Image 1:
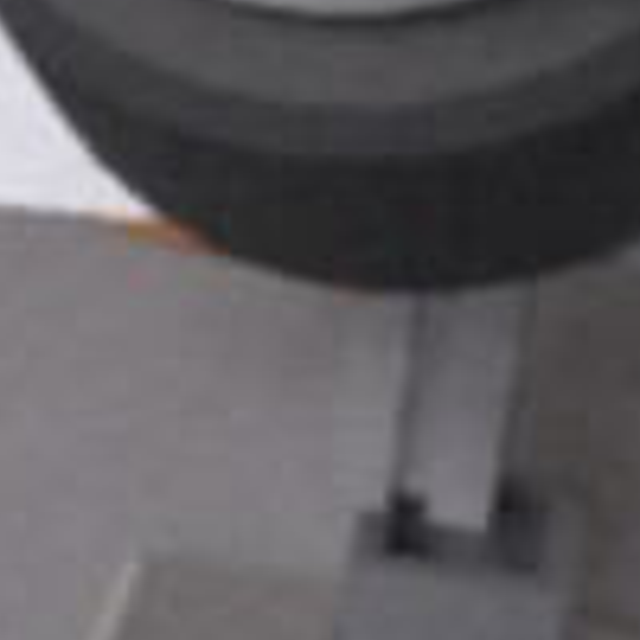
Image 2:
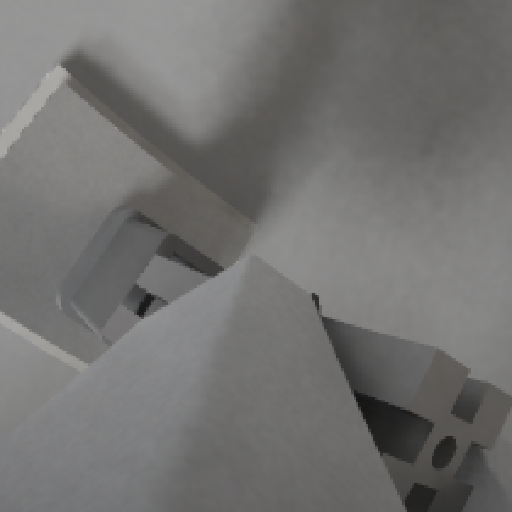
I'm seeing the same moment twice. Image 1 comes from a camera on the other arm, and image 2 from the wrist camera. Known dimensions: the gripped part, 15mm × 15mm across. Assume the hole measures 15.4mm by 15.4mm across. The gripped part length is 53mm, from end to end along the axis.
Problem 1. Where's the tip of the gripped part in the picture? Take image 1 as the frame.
[418, 478]
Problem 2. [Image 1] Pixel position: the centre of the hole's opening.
[472, 521]
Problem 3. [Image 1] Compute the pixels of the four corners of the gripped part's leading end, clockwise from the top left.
[356, 427], [506, 457], [485, 532], [326, 499]
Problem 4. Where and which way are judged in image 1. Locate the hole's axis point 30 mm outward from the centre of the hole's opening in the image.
[511, 238]
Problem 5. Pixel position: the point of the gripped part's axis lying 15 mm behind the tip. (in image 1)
[441, 336]
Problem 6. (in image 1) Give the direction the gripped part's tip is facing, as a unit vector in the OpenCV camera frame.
[-0.04, 0.89, 0.46]
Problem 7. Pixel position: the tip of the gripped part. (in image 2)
[164, 318]
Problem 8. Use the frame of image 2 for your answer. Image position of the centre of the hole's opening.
[185, 316]
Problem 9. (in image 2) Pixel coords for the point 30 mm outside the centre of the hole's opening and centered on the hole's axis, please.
[288, 374]
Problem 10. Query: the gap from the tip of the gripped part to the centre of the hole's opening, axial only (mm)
5 mm
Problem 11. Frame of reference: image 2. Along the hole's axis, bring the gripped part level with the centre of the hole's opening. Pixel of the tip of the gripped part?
[153, 310]
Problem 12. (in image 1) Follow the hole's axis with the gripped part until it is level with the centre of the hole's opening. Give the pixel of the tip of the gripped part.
[413, 522]
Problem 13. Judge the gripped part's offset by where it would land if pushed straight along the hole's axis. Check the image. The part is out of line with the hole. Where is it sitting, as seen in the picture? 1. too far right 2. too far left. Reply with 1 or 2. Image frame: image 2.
2
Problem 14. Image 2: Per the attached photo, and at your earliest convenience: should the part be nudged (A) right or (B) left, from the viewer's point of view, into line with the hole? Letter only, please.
A
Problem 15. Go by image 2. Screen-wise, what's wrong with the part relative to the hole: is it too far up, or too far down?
It's too far up on the screen.
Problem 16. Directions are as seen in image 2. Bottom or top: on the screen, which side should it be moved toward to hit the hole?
bottom
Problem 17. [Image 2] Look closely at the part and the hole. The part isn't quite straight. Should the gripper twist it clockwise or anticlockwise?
anticlockwise
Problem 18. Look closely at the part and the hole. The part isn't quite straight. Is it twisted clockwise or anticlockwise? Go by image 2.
clockwise
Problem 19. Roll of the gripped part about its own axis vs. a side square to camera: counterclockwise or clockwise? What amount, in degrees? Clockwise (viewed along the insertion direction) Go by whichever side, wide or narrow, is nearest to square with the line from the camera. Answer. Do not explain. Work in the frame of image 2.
clockwise, 1.7°
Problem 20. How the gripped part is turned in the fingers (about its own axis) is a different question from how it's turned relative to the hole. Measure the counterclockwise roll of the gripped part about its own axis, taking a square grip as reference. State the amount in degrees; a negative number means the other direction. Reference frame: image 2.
0.2
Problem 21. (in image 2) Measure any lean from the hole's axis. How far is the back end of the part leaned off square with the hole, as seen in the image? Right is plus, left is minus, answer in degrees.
1.9°
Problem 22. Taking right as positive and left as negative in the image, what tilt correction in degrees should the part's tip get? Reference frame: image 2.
1.9°
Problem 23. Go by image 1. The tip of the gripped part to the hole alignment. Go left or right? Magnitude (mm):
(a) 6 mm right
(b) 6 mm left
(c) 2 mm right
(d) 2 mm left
a
